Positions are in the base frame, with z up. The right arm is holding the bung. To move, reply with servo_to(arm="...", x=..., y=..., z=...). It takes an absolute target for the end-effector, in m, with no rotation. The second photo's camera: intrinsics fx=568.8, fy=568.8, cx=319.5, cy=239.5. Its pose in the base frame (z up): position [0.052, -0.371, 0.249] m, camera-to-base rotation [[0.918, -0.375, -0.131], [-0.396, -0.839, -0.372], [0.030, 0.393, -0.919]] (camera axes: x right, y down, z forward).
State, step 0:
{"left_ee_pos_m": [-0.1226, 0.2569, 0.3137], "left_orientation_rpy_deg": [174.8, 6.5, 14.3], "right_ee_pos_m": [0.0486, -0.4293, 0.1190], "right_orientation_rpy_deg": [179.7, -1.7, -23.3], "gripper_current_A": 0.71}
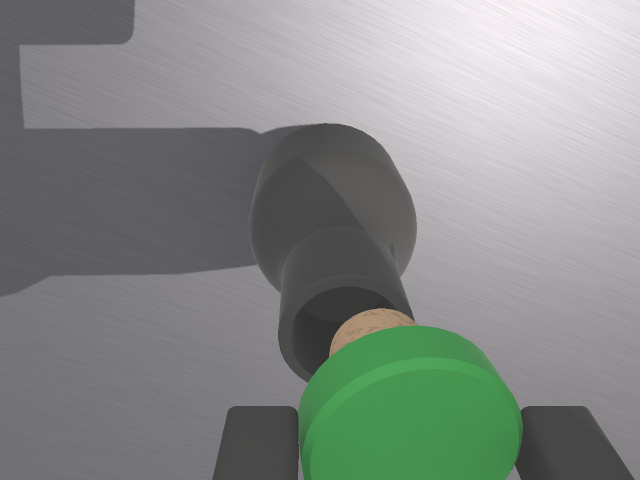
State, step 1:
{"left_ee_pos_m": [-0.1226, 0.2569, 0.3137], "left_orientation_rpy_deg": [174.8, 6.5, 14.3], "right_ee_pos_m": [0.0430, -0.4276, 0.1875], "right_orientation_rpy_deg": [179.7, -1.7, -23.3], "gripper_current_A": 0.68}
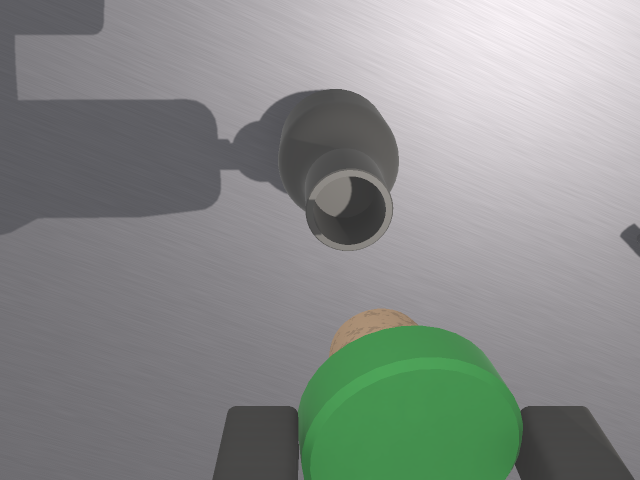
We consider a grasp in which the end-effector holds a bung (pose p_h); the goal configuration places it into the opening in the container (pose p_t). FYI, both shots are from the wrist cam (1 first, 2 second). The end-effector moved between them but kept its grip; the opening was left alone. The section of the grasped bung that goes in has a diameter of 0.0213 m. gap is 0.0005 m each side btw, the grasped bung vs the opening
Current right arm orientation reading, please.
[179.7, -1.7, -23.3]
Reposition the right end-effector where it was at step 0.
servo_to(arm="right", x=0.0486, y=-0.4293, z=0.1190)
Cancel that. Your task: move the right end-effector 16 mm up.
servo_to(arm="right", x=0.0430, y=-0.4276, z=0.2035)
